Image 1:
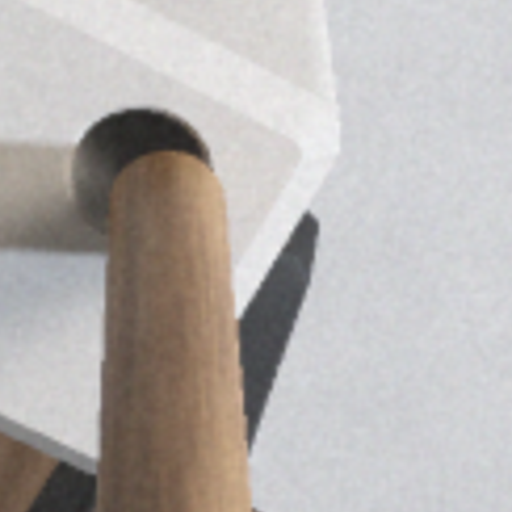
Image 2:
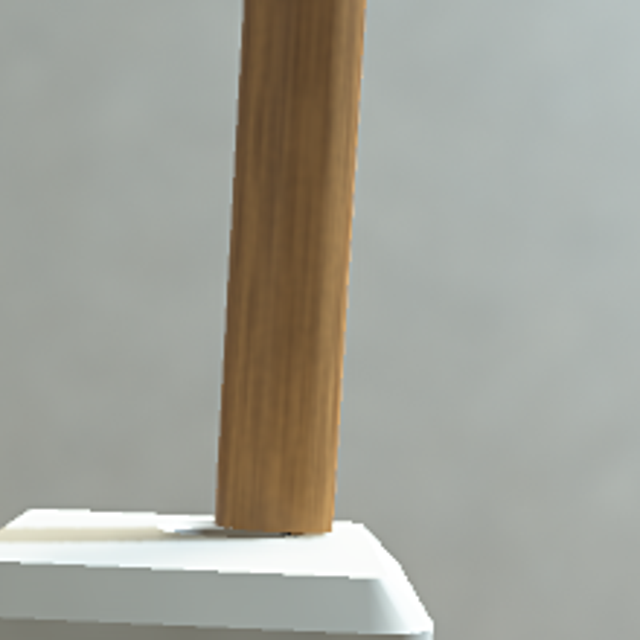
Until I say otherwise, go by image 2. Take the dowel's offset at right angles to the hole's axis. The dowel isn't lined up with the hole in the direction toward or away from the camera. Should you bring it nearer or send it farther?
Farther
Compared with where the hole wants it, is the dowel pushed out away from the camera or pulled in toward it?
Pulled in
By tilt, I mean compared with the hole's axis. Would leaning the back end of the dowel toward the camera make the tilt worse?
No
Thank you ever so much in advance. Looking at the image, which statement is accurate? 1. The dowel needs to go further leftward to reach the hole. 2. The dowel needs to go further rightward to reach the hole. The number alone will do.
1
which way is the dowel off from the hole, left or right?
right
